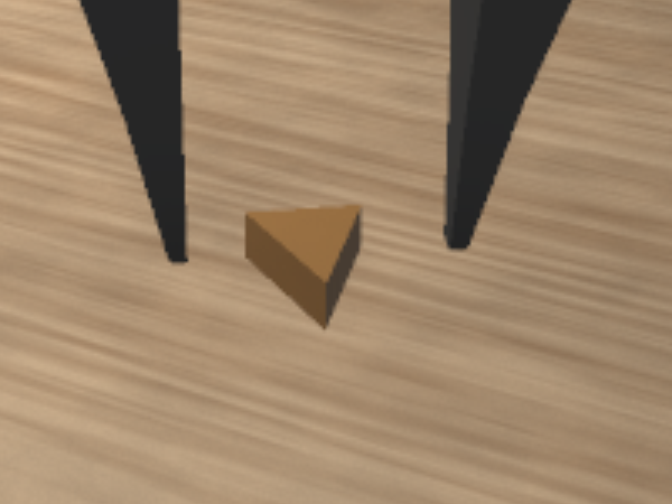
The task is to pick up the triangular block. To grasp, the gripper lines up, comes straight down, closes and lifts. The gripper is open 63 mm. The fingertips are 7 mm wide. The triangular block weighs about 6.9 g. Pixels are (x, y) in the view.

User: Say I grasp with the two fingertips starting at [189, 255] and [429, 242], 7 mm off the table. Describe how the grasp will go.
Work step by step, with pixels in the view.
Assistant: Way in: clear.
The fingers overlap it by 7 mm from their tips.
Width at the pads: 25 mm
Once gripped, the pads press on it about 25° from head-on.
Weight: about 6.9 g
Center of mass: [310, 255], 2 mm horizontally from the middle of where it's gripped
The pads can hold that.
Answer: It's held firmly, and lifts cleanly.
